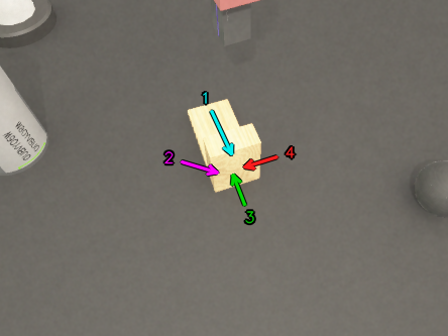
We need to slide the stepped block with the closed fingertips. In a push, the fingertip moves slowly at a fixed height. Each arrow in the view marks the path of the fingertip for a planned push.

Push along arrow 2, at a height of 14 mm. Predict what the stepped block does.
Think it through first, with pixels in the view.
The push goes from (182, 162) to (216, 172).
In the view, it goes mostly right.
The center of mass is at (227, 149).
The push's line passes below the center of mass.
Pushing right, below the center of mass, turns it counterclockwise.
Answer: It slides, and turns counterclockwise by about 35° (seen from above).
